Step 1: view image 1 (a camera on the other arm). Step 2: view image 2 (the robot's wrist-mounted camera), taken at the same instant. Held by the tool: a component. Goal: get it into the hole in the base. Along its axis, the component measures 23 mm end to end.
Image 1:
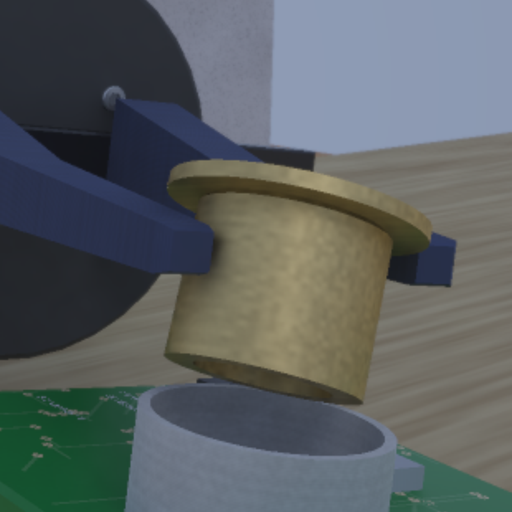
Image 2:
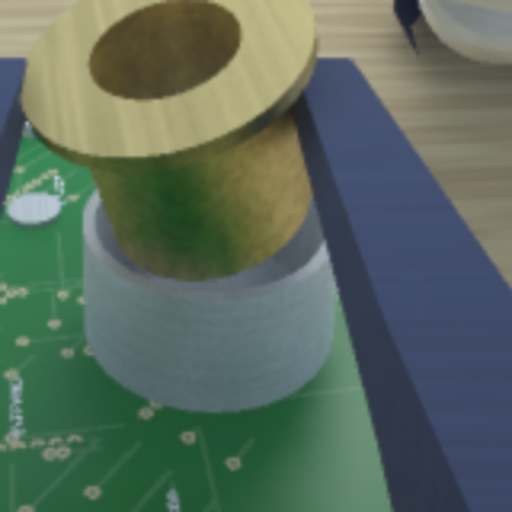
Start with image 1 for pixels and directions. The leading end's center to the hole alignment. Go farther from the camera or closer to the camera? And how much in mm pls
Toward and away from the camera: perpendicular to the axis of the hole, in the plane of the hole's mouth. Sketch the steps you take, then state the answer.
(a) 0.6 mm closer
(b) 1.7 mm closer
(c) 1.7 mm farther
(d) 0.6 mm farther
Image 1: leading end at (262, 379), hole at (265, 418)
Image 2: leading end at (210, 194), hole at (209, 217)
Let g be the gap along the axis, d the offset away from image 1's camera, and s the offset to the right in image 1
s ≈ -1.0 mm
In image 1 it looks 4.5 mm out along the axis: 0.97 g + 0.24 d = 4.5
In image 2 it looks 2.5 mm out along the axis: 0.84 g - 0.47 d + 0.27 s = 2.5
Solving: g = 4.2 mm, d = 1.7 mm
Answer: b

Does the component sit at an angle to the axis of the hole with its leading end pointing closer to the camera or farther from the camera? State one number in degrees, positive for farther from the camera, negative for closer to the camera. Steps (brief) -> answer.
If it were straight, the component would be seen about 77° from end-on
It's seen about 96° from end-on
Its rear end leans 96 - 77 = 19° farther from the camera, so its leading end points closer to the camera
Answer: -19

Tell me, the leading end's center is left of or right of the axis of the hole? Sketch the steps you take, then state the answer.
Leading end at (262, 379), hole at (265, 418)
Gap along the axis ≈ 4.2 mm
Pushed straight in, it lands at (257, 413)
Its miss has a component of 8.6 px left
Scale that way ≈ 8.38 px/mm
Offset = 8.6 / 8.38 = 1.0 mm
Answer: Left
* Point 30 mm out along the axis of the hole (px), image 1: (296, 172)
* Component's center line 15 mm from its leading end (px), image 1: (286, 261)
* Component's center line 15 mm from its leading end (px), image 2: (180, 99)
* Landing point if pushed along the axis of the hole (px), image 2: (209, 226)
